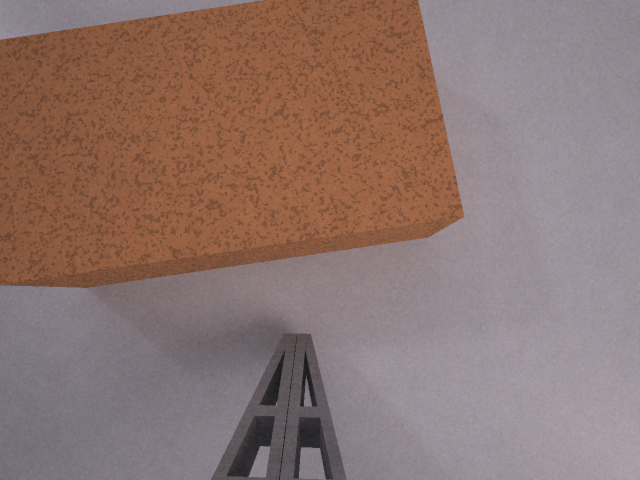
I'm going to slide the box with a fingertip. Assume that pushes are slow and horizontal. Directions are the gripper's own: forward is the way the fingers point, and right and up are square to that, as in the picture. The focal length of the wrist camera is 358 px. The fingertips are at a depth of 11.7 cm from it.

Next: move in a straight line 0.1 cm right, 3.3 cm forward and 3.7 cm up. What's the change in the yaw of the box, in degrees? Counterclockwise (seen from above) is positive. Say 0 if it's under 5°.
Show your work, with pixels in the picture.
The push goes from (297, 345) to (304, 199).
In the picture, it goes mostly up.
The center of mass is at (233, 148). Projected to the push's height, it's at (242, 161).
The push's line passes right of the center of mass.
Pushing up, right of the center of mass, turns it counterclockwise.
Answer: 14

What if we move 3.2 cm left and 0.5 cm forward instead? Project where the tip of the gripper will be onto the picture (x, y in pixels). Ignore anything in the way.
(206, 331)

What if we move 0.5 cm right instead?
(312, 345)
